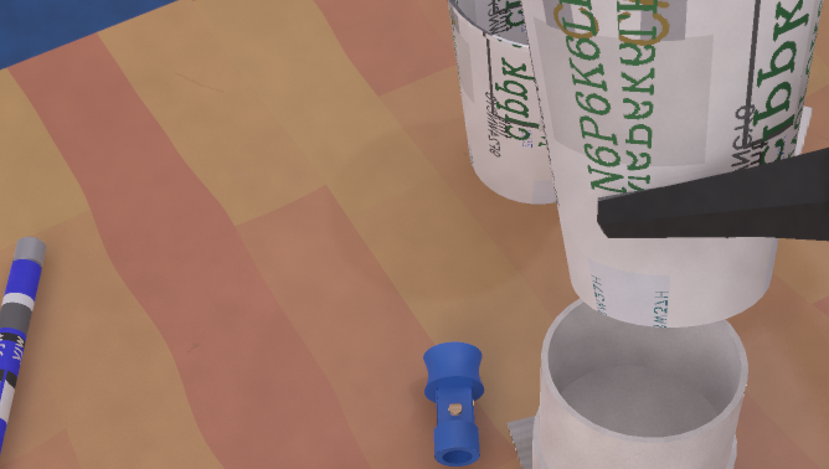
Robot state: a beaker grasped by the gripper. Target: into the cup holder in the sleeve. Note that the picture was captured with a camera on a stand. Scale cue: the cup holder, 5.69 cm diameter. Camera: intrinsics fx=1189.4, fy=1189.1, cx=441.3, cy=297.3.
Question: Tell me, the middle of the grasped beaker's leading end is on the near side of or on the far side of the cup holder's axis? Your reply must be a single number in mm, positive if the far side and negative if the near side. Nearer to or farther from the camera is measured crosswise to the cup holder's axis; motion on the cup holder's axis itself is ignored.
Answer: 1
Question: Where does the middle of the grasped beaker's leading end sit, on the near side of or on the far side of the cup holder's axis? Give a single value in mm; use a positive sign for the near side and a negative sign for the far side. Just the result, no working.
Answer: -1
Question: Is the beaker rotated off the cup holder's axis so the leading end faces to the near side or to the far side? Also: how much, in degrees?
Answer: near side, 14°
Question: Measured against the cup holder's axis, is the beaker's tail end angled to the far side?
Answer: yes
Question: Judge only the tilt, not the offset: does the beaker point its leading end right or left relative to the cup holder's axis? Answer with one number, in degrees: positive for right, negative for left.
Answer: 7
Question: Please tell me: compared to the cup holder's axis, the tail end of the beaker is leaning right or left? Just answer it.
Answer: left
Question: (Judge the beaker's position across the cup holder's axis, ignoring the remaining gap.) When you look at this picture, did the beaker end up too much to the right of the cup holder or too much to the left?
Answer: right
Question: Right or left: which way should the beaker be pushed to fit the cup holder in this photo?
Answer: It should be pushed to the left.
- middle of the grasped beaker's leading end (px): (669, 271)
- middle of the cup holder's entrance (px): (643, 359)
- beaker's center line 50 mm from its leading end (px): (669, 102)
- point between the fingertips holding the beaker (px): (607, 85)
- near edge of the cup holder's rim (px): (633, 435)
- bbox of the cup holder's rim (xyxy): [548, 289, 741, 436]
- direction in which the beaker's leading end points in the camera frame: [0.10, 0.84, 0.54]
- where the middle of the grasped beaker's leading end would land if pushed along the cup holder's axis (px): (657, 357)
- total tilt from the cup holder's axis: 15°
